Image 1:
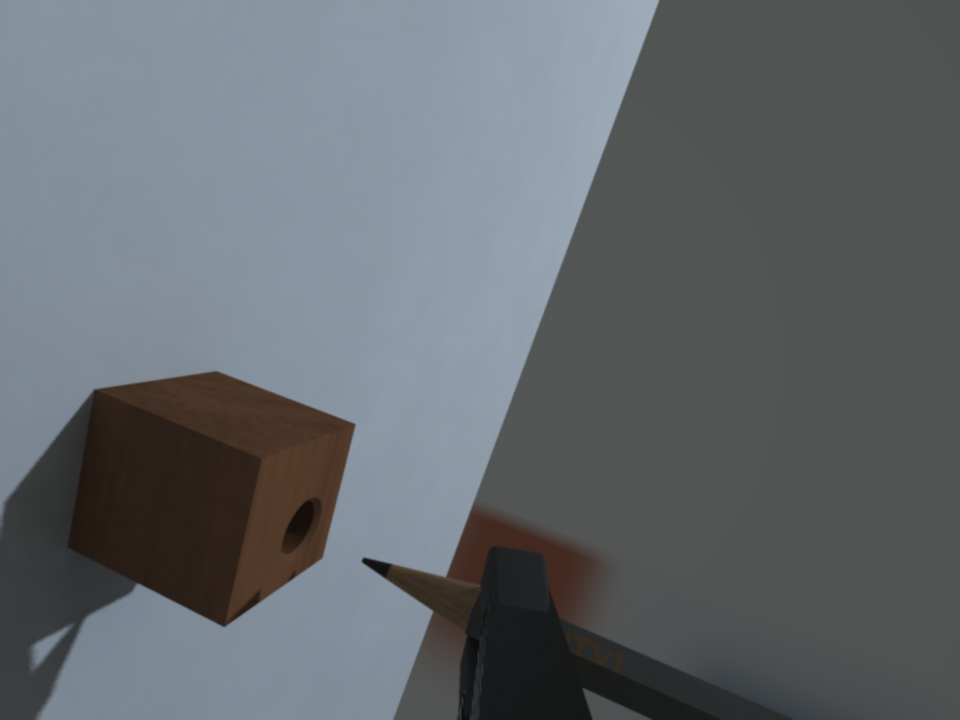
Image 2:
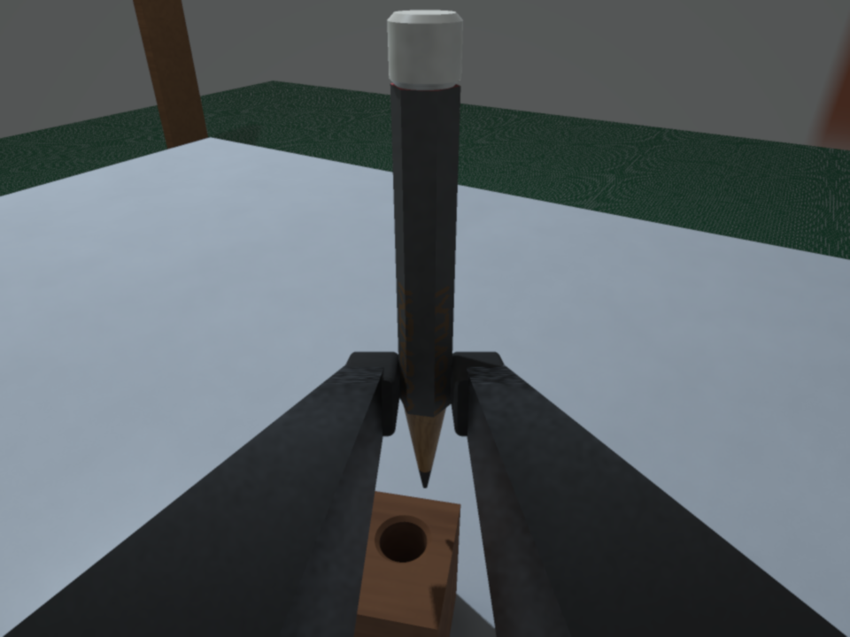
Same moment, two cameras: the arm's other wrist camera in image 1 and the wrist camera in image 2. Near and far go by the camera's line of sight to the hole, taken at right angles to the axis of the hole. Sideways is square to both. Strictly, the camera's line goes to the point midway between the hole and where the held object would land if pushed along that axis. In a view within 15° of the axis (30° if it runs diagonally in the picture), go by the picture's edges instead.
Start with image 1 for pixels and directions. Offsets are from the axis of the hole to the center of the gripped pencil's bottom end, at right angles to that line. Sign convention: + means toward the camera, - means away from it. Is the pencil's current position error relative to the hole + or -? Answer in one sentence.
The error is -.

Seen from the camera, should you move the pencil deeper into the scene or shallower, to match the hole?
Shallower
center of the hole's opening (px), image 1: (302, 529)
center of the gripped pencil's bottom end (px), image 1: (363, 559)
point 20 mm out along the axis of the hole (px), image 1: (388, 567)
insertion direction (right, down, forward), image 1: [-0.92, -0.30, 0.27]
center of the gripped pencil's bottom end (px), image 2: (425, 486)
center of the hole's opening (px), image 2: (403, 538)
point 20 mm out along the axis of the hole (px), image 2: (401, 478)
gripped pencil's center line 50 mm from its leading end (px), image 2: (425, 299)
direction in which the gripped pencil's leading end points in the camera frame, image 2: [0.00, 0.85, 0.53]
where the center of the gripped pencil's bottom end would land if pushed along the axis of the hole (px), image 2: (425, 521)
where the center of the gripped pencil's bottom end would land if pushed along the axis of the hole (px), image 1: (313, 537)
